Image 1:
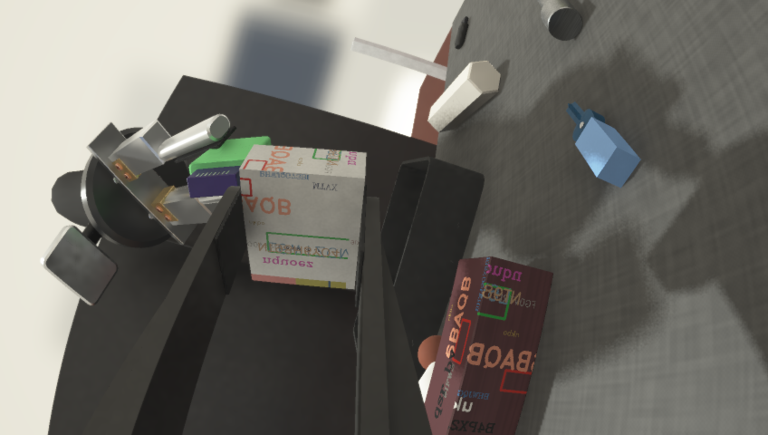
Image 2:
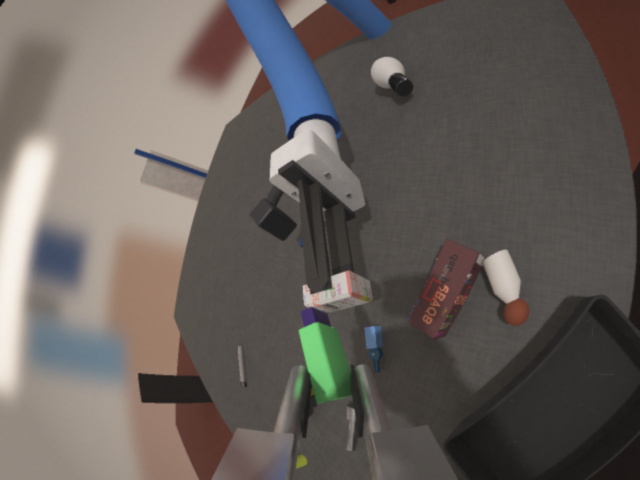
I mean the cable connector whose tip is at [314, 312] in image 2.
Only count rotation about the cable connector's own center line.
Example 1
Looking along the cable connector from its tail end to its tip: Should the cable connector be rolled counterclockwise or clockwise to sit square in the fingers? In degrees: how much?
clockwise, 28.6 degrees
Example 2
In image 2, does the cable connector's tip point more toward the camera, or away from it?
away
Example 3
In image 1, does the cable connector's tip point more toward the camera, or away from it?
toward
